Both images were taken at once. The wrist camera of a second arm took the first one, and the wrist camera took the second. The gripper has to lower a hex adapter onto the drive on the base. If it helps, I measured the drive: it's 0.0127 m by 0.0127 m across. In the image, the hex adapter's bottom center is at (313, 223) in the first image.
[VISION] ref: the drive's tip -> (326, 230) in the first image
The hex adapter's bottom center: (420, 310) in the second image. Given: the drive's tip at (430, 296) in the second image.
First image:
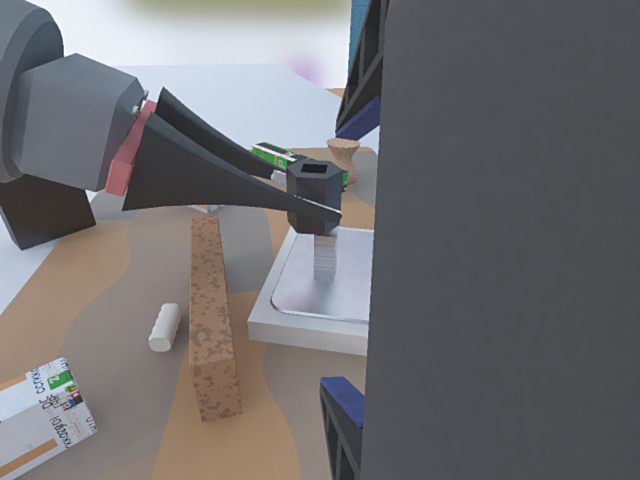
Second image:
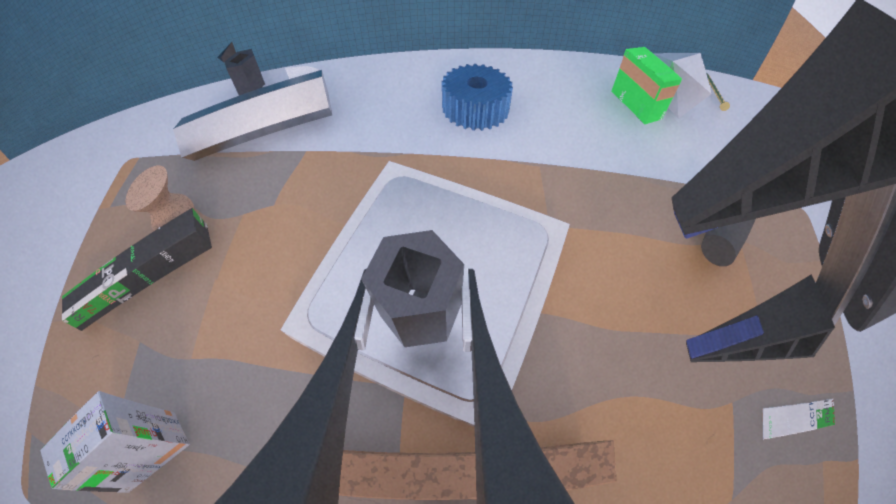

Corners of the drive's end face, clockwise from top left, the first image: (317, 224), (339, 226), (336, 237), (313, 235)
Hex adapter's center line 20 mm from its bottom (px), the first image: (314, 190)
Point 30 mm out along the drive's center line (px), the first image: (328, 181)
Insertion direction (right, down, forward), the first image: [-0.02, 0.85, 0.52]
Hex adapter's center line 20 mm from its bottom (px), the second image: (416, 288)
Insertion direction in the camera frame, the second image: [0.00, 0.48, 0.88]
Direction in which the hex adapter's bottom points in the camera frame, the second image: [0.01, 0.48, 0.88]
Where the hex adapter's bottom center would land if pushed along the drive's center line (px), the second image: (421, 314)
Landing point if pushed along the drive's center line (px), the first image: (313, 229)
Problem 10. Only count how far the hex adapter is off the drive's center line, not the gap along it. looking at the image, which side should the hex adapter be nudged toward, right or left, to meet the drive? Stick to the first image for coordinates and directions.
right
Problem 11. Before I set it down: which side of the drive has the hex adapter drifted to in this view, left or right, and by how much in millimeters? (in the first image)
Left, 7.6 millimeters
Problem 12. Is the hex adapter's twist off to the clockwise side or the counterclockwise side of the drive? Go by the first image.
counterclockwise
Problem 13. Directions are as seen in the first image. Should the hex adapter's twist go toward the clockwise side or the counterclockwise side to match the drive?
clockwise
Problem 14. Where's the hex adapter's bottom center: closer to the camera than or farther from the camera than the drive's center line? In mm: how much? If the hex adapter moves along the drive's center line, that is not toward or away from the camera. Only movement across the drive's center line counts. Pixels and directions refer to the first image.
1.0 mm farther
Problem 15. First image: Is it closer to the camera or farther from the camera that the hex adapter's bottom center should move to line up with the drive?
Closer
